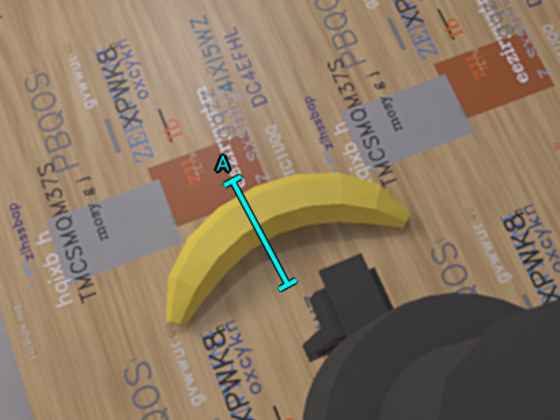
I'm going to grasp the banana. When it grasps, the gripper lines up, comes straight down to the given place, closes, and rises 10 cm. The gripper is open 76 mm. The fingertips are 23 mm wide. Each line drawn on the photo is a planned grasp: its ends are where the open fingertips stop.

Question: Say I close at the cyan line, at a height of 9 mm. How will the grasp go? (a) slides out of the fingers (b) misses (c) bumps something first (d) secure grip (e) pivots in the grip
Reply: d
